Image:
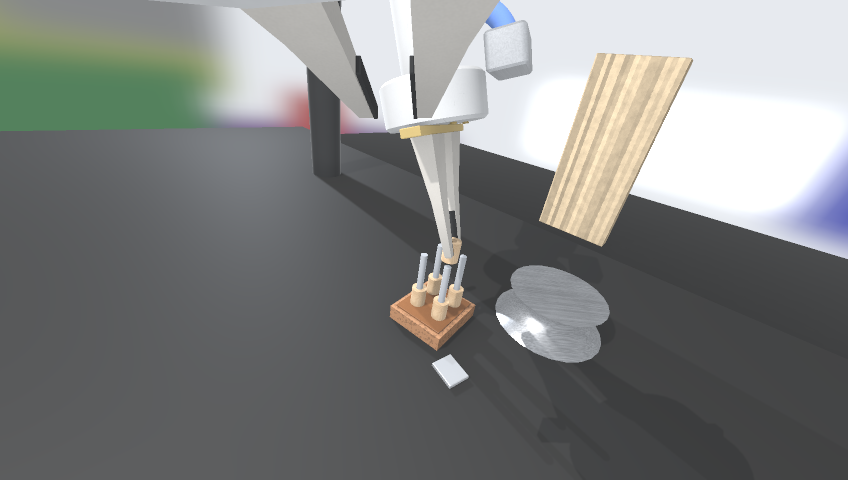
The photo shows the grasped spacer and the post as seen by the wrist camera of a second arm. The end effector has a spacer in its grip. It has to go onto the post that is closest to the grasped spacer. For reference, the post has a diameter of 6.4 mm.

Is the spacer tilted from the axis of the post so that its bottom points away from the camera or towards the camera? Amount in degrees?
4° towards
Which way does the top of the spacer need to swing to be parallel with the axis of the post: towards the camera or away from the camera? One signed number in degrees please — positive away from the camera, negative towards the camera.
-4
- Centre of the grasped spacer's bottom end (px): [449, 260]
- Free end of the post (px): [447, 266]
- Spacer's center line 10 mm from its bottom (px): [451, 250]
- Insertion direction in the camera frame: [-0.12, 0.87, 0.48]
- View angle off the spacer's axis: 62°
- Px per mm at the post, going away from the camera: 0.6
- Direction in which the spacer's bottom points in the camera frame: [-0.15, 0.89, 0.43]
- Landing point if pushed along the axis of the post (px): [447, 267]
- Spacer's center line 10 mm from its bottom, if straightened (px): [451, 250]
